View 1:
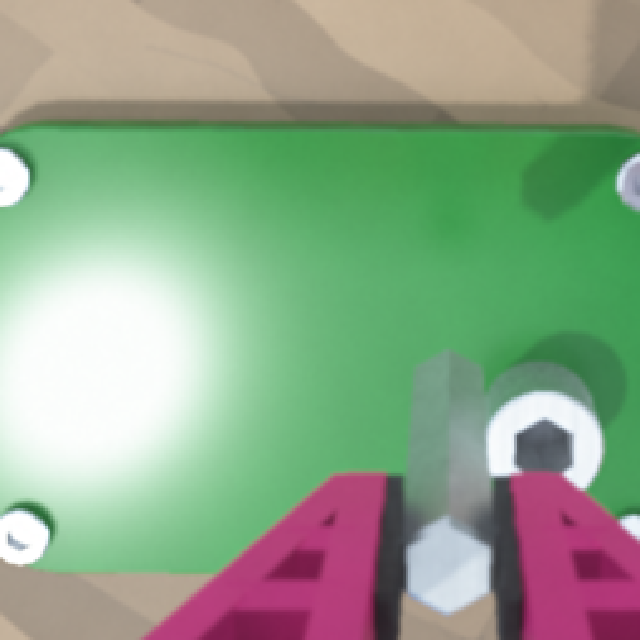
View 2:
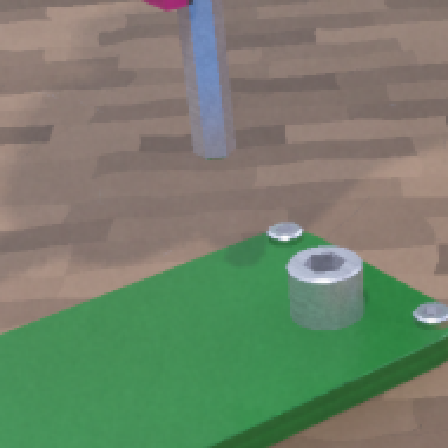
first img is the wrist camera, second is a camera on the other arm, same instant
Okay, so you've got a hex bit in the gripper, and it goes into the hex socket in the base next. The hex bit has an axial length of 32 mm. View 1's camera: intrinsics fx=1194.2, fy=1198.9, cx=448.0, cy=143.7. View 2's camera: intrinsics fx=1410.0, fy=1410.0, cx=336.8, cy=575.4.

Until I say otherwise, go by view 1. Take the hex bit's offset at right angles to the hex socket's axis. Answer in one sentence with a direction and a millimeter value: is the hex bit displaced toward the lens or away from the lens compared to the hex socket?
It is displaced 15.8 mm toward the lens.

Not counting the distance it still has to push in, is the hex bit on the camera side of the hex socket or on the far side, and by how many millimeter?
On the camera side, 15.8 mm.

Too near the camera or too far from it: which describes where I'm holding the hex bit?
Too near the camera.

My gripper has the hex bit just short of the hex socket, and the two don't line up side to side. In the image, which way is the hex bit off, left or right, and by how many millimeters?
Left, 8.7 mm

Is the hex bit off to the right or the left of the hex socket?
It's off to the left.

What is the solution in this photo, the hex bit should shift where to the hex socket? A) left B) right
B
